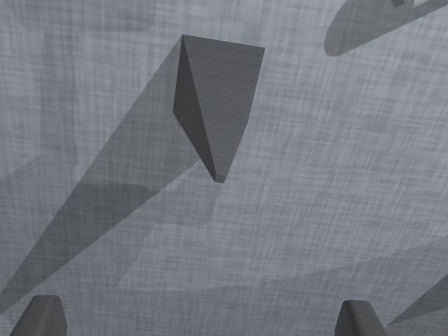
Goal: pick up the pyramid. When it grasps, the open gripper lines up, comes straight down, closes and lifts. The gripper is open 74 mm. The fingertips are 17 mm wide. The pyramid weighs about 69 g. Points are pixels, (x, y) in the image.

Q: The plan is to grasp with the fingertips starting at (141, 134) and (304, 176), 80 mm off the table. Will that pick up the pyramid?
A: Yes
